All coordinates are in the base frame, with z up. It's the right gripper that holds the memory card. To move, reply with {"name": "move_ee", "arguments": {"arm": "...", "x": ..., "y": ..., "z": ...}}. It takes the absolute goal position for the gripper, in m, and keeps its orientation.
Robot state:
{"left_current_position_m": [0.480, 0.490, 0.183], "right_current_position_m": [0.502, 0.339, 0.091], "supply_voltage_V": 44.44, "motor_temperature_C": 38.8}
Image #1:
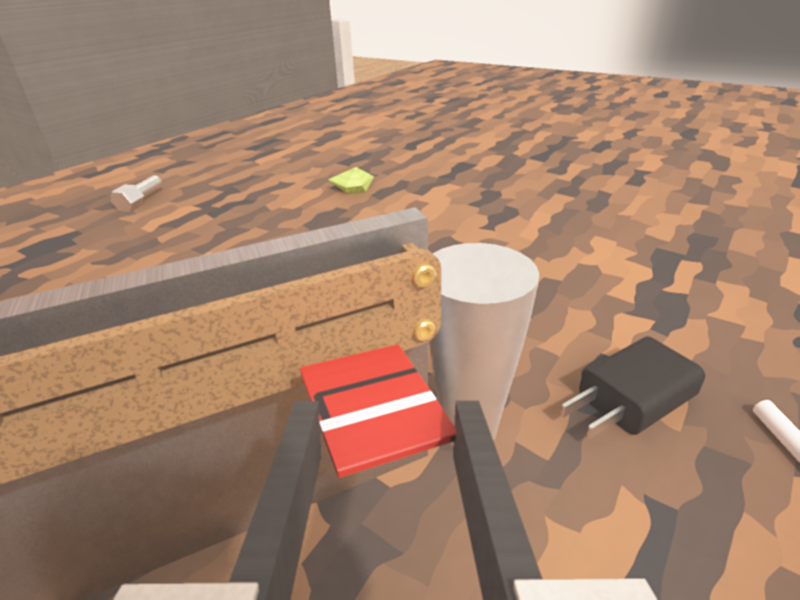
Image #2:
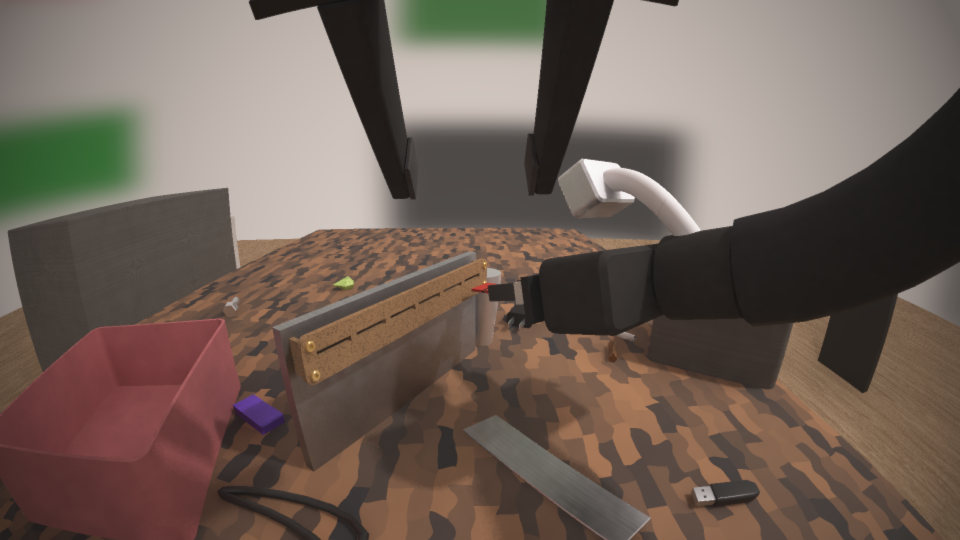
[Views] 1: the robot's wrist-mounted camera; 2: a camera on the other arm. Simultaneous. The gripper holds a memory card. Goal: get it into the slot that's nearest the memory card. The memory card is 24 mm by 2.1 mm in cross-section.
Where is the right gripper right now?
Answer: [0.502, 0.339, 0.091]

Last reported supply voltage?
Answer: 44.44 V

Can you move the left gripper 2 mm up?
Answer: {"name": "move_ee", "arguments": {"arm": "left", "x": 0.480, "y": 0.490, "z": 0.185}}
